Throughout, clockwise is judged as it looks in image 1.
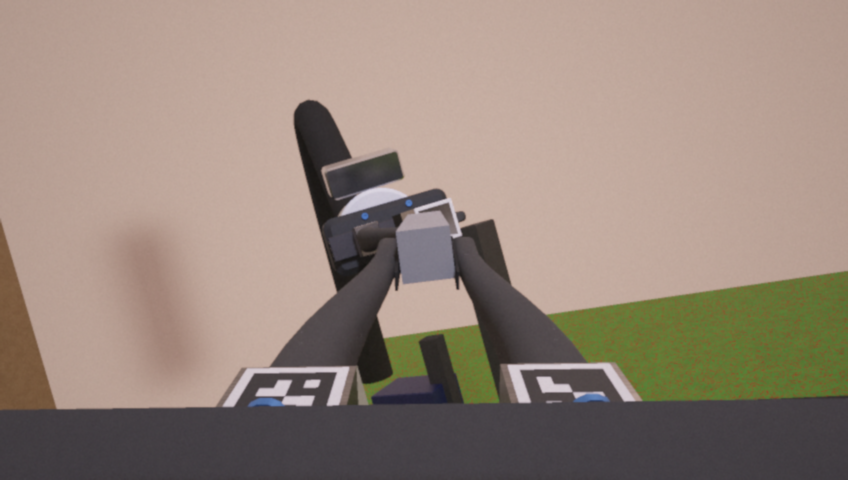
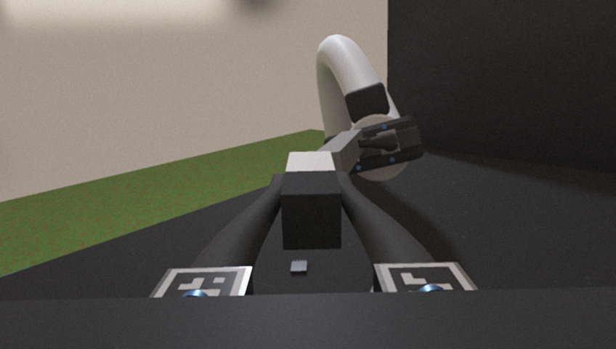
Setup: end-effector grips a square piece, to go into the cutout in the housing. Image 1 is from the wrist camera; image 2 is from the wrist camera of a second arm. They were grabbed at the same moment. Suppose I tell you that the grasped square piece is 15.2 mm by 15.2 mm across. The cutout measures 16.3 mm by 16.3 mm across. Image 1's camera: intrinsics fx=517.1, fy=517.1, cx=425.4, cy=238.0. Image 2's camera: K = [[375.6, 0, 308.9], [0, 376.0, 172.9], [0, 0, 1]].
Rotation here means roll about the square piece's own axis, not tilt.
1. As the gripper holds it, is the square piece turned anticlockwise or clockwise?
anticlockwise
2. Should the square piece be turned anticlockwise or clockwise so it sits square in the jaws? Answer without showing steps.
clockwise
